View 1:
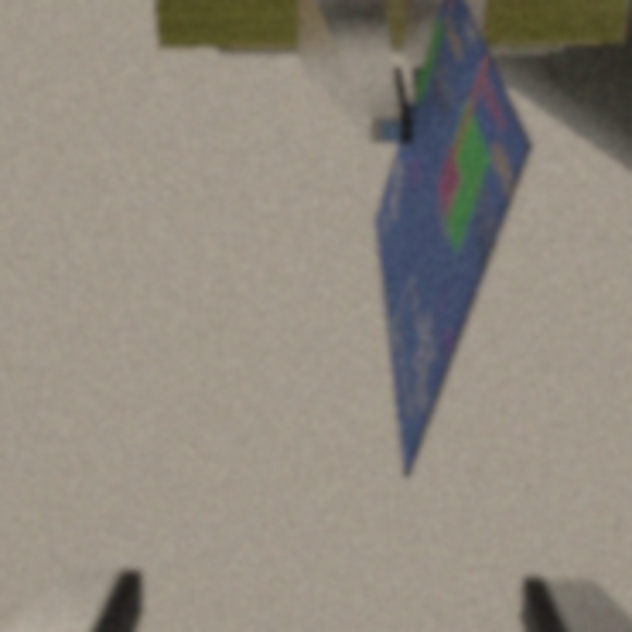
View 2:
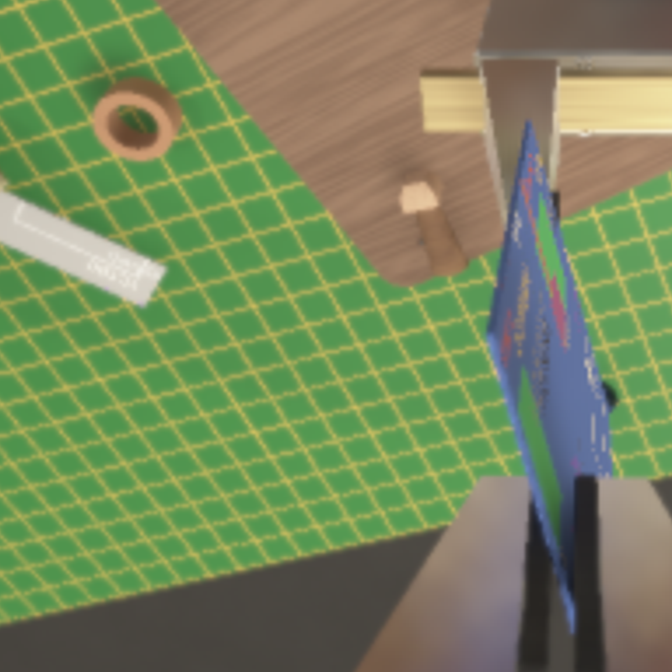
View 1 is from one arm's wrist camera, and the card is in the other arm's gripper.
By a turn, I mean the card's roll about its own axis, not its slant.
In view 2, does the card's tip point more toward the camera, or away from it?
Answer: Away

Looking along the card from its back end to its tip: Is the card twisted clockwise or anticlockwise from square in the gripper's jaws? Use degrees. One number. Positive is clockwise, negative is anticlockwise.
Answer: -15

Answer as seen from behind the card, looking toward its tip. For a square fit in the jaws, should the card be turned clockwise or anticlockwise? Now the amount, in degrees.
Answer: 15° clockwise

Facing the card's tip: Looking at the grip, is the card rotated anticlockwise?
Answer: No

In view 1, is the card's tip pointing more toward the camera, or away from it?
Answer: Toward
